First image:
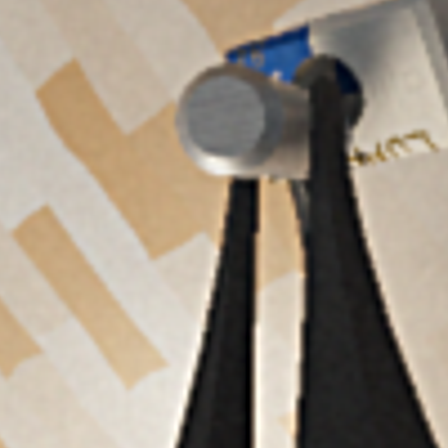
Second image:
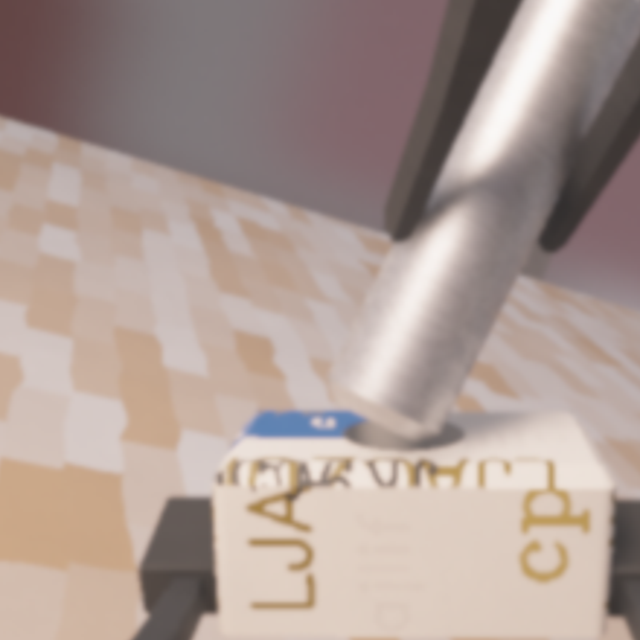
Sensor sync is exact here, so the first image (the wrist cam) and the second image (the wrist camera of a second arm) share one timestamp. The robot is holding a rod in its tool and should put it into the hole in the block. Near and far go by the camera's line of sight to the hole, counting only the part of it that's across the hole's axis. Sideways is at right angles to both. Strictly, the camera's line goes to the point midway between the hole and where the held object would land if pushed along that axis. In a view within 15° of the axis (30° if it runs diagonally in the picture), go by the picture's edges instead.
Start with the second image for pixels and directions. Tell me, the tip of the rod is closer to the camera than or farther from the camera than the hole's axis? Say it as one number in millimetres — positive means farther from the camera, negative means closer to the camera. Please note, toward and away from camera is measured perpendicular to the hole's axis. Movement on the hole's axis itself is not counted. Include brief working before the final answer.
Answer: The second image: leading end at (375, 421), hole at (403, 433)
The first image: leading end at (314, 139), hole at (326, 95)
Let g be the gap along the axis, d the offset away from the second image's camera, and s the offset to the right in the second image
s ≈ -3.3 mm
In the second image it looks 1.4 mm out along the axis: 0.96 g + 0.28 d = 1.4
In the first image it looks 5.8 mm across the axis (down is positive): -0.99 d + 0.15 s = 5.8
Solving: g = 3.3 mm, d = -6.4 mm
Answer: -6.4
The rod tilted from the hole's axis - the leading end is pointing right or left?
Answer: left
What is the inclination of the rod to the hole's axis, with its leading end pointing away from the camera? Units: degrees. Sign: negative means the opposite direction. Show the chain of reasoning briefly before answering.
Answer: If it were straight, the rod would be seen about 74° from end-on
It's seen about 89° from end-on
Its rear end leans 89 - 74 = 15° farther from the camera, so its leading end points closer to the camera
Answer: -15
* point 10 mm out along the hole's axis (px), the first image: (295, 111)
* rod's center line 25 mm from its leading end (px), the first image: (281, 131)
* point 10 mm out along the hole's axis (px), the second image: (404, 352)
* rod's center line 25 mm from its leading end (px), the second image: (473, 226)
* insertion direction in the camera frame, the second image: [-0.01, 0.95, 0.31]
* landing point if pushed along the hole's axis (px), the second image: (375, 448)
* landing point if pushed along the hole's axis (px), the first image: (324, 133)
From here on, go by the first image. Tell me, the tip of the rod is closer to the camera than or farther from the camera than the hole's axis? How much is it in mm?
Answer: 4.4 mm farther
